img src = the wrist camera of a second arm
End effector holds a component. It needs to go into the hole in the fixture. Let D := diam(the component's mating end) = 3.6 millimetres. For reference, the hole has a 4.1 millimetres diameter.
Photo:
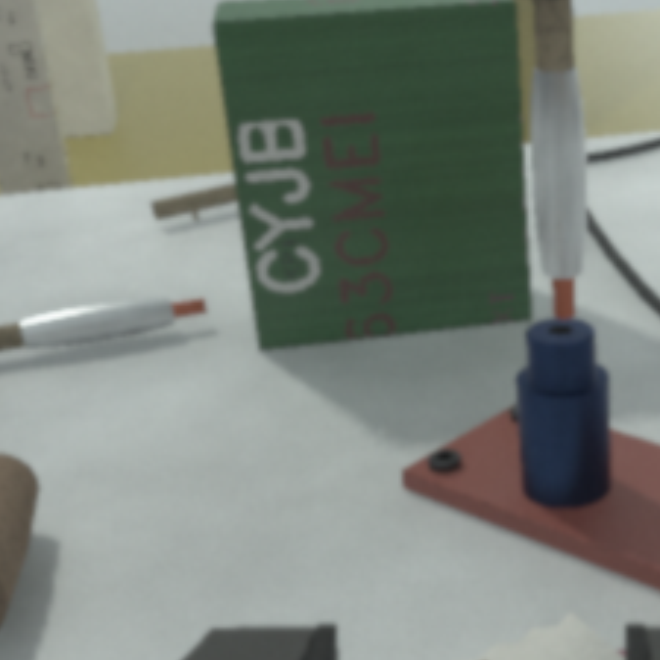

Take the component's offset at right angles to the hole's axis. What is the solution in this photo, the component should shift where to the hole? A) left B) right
A
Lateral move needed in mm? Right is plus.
-1 mm
